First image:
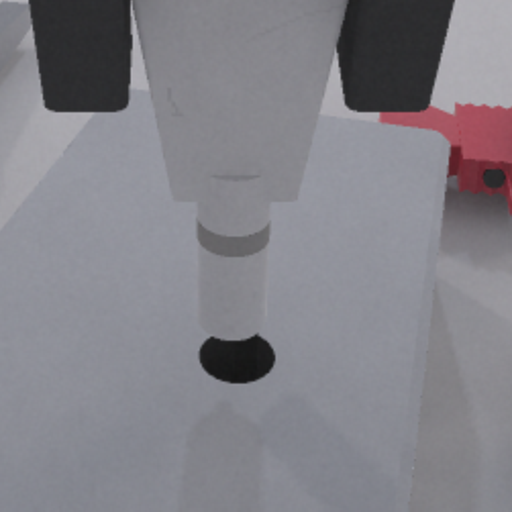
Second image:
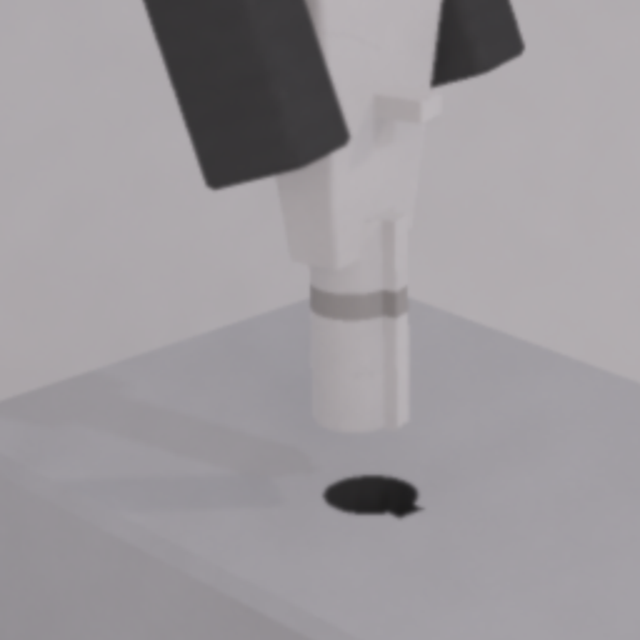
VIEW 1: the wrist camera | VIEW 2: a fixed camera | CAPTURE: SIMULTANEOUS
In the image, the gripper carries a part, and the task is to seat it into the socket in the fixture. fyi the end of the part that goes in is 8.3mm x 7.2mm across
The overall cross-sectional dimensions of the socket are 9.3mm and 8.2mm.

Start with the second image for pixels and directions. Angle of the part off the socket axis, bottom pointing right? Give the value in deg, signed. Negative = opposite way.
0

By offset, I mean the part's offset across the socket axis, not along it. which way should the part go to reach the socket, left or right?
right

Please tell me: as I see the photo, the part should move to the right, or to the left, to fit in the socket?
To the right

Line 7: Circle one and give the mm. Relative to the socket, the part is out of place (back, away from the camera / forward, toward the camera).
Back, away from the camera, 1.6 mm

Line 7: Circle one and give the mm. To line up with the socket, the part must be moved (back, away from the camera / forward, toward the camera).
Forward, toward the camera, 1.6 mm

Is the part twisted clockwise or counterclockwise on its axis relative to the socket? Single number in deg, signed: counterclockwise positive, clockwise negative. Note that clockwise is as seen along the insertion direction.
17

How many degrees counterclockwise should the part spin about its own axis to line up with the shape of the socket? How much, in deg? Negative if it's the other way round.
-17
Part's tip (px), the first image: (231, 318)
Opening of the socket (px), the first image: (236, 356)
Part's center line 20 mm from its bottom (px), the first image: (234, 148)
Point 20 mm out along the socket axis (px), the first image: (240, 196)
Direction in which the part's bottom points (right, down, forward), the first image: [0.00, 0.92, 0.39]
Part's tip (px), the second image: (355, 416)
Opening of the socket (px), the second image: (370, 494)
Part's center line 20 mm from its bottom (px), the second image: (351, 193)
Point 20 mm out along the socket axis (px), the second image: (367, 275)
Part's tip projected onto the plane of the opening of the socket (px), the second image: (356, 487)
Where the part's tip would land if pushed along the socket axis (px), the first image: (230, 368)
